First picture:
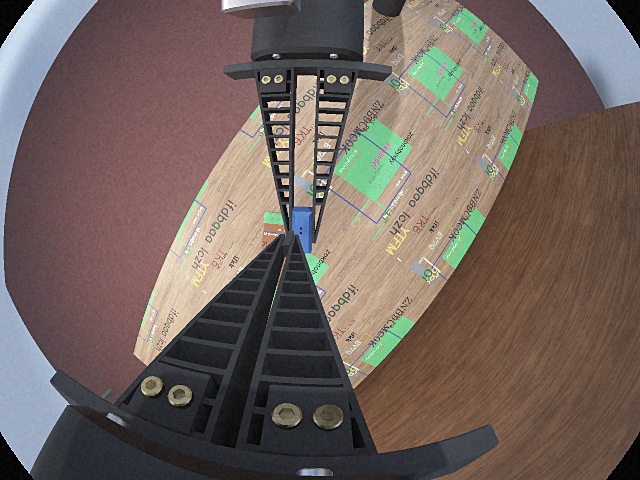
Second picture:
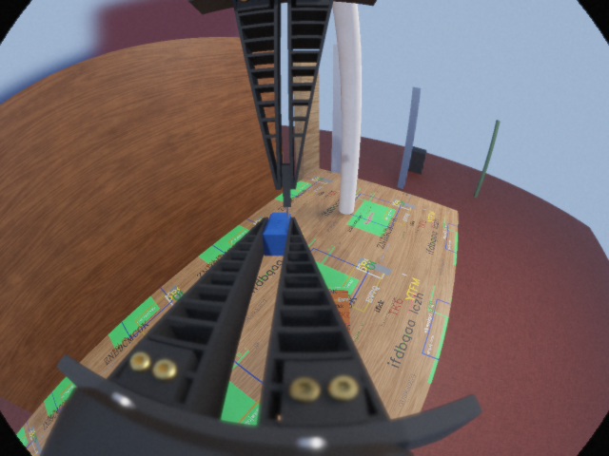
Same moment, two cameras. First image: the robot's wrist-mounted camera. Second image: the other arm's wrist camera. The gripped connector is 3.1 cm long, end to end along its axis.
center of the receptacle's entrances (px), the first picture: (301, 231)
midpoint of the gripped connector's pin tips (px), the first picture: (292, 232)
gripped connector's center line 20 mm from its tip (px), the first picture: (289, 243)
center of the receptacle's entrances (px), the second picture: (278, 221)
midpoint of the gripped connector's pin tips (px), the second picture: (287, 216)
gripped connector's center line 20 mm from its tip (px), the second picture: (286, 183)
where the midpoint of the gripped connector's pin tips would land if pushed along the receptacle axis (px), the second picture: (287, 221)
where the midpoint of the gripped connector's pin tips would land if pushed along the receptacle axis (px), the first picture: (292, 230)

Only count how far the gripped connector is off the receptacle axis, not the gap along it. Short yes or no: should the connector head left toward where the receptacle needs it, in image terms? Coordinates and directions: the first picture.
No

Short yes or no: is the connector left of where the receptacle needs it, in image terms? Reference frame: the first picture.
Yes

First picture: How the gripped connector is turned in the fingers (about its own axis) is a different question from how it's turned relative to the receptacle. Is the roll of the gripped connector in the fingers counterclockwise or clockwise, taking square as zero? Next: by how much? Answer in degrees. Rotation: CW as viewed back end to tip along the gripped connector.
Unclear from this view: somewhere between 26 deg clockwise and 10 deg counterclockwise. A closer look or another angle would help.

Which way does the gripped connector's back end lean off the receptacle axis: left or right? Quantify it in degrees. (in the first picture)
0 deg

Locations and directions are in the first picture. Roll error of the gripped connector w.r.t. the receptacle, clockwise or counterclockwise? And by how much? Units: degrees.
Hard to tell from this view: probably between 7 deg clockwise and 30 deg counterclockwise. I'd look again from closer, or from another side.
